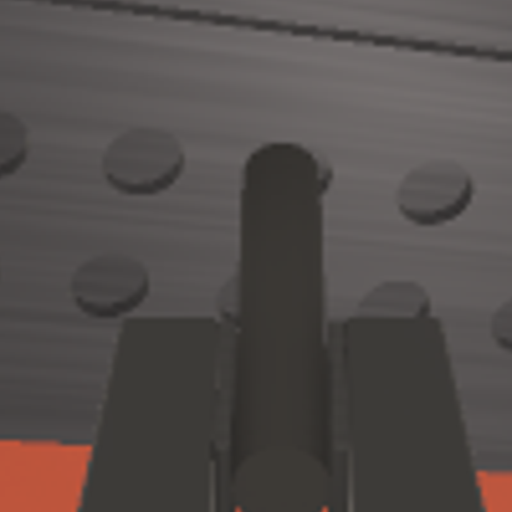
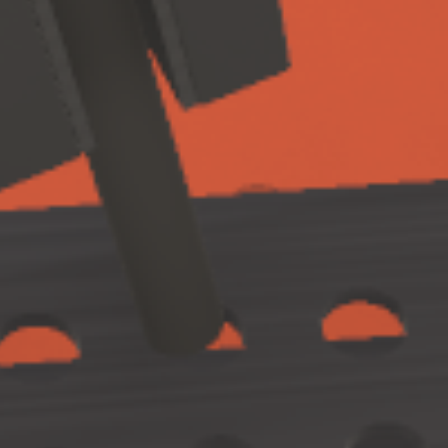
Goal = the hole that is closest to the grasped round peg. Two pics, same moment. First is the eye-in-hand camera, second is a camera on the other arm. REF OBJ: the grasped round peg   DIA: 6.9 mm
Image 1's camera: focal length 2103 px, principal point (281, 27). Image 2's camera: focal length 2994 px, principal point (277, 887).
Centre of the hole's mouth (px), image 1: (292, 177)
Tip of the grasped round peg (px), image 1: (281, 177)
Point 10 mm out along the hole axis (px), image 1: (314, 245)
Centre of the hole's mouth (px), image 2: (201, 335)
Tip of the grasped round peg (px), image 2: (184, 324)
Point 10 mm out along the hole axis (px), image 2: (204, 258)
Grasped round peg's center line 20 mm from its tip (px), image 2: (132, 154)
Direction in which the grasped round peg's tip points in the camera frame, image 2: [0.17, 0.50, 0.85]
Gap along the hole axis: 0.10 cm
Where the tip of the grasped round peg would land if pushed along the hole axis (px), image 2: (183, 331)
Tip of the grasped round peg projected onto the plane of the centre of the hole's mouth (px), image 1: (279, 170)
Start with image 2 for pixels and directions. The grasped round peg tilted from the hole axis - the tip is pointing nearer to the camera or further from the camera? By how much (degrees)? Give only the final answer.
Nearer, 3°
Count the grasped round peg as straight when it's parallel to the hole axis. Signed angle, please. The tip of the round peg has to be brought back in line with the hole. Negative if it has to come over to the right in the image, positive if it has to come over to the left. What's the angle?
13°
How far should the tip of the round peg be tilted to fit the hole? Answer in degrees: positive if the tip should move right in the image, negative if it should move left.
-13°
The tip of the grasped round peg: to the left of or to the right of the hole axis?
Left
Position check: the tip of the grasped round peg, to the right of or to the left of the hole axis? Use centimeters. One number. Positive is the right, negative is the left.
-0.15
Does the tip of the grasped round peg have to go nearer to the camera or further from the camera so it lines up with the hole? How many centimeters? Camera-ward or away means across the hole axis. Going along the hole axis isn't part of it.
Nearer, 0.04 cm
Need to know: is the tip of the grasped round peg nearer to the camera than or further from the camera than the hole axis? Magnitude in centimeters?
Further, 0.04 cm
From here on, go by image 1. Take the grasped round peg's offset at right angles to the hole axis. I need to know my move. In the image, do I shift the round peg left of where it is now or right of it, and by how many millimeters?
Right of it, 0.9 mm
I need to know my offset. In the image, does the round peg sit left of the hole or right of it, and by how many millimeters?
Left of it, 0.9 mm
